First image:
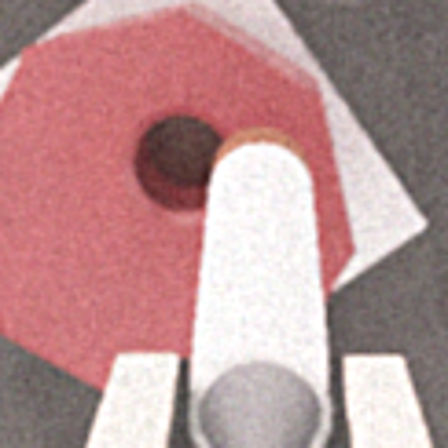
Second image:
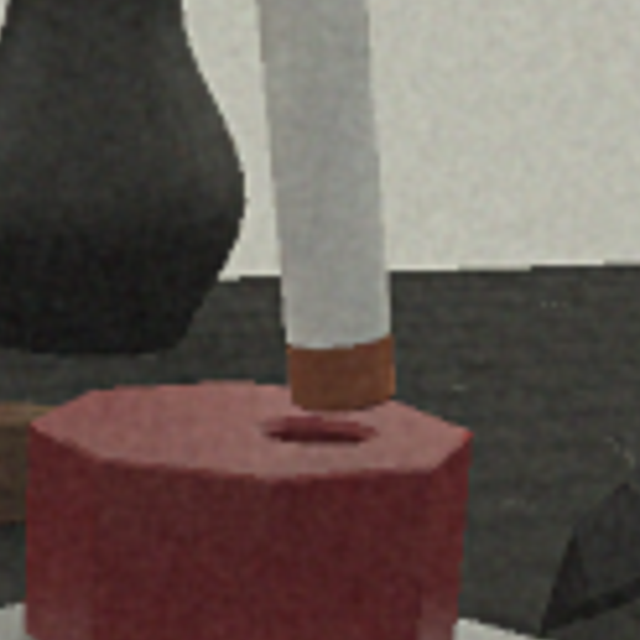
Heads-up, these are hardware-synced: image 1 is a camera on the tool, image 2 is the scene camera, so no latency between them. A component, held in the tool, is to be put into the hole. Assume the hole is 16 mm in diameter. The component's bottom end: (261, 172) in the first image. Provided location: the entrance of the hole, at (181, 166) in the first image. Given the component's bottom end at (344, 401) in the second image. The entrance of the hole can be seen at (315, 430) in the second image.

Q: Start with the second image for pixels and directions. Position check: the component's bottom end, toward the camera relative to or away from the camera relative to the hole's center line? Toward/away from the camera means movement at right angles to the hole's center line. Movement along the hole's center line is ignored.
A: Toward
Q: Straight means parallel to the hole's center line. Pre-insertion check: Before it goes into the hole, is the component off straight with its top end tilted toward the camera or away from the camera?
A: Its top end is tilted 3° toward the camera.
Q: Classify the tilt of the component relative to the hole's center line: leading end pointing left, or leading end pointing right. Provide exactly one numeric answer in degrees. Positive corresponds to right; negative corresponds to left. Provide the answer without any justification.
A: +8
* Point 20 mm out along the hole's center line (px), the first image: (172, 188)
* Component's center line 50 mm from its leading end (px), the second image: (315, 45)
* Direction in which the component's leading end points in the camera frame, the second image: [0.13, 0.94, 0.33]
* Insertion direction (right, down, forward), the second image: [-0.02, 0.95, 0.31]
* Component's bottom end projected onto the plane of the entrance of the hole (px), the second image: (340, 450)
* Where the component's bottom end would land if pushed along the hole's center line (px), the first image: (261, 164)
